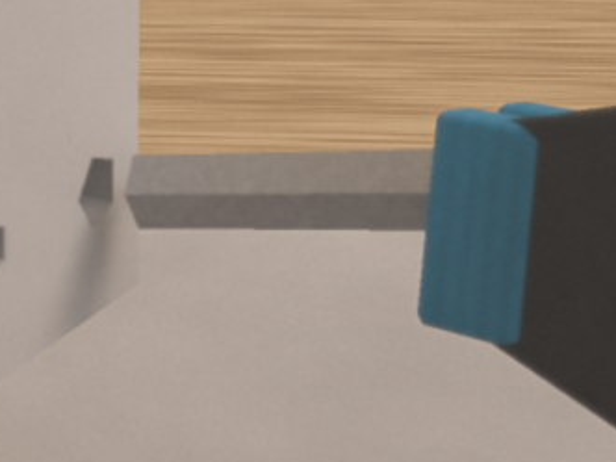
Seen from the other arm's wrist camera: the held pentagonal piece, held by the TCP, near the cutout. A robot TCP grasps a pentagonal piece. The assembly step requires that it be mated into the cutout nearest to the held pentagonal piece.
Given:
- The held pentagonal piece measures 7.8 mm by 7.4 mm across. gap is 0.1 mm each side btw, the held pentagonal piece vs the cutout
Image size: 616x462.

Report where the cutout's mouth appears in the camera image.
(98, 189)
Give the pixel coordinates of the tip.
(140, 190)
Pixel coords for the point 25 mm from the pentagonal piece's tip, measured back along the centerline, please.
(368, 189)
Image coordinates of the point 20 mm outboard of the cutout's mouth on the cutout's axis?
(270, 228)
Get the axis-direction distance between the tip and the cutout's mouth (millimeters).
4 mm
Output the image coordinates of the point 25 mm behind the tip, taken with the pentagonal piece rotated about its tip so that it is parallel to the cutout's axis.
(364, 240)
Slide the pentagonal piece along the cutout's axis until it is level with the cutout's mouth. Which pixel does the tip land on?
(109, 183)
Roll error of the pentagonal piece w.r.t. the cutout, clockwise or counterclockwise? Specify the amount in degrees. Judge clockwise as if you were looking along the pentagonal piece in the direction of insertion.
clockwise, 11 deg
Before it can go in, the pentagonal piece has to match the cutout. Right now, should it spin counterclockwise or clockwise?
counterclockwise
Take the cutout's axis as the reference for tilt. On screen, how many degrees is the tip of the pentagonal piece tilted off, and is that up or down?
12°, down
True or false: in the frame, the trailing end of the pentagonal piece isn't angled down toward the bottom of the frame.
True
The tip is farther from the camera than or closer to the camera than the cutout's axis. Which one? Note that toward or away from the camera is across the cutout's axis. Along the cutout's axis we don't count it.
farther
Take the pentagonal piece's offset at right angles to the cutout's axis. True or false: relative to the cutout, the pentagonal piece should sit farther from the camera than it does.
False
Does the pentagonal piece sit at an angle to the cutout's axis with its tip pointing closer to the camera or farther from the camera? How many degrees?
closer, 1 deg
